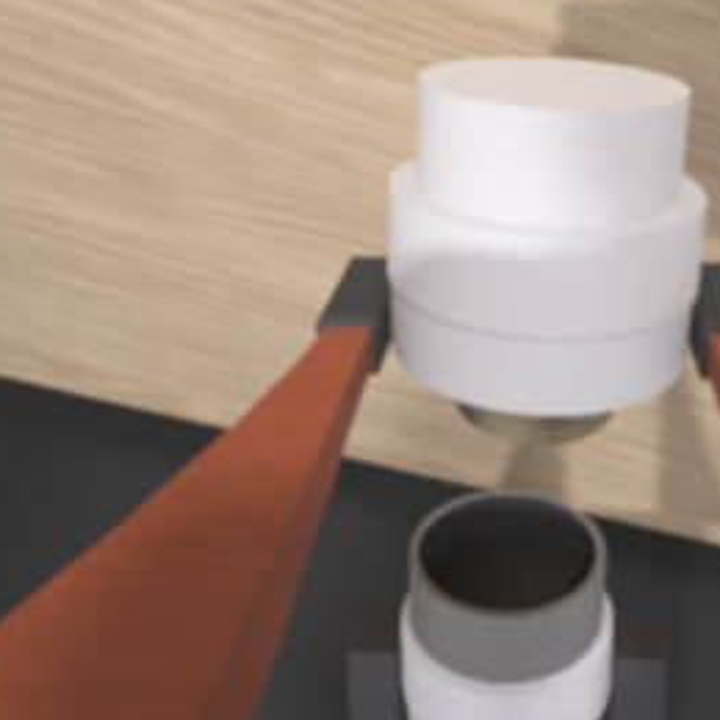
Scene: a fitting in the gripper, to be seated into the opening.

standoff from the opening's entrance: 24.4 mm
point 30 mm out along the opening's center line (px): (508, 368)
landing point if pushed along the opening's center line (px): (532, 546)
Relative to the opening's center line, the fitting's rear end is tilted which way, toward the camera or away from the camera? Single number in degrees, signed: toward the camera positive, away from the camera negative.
0
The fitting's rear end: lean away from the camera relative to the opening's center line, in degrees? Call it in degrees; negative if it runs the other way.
0
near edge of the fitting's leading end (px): (535, 444)
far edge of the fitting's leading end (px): (534, 365)
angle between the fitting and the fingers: 90°
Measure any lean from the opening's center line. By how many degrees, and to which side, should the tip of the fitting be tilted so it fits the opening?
2° to the right
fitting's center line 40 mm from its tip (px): (550, 134)
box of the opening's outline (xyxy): [417, 495, 596, 611]
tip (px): (534, 402)
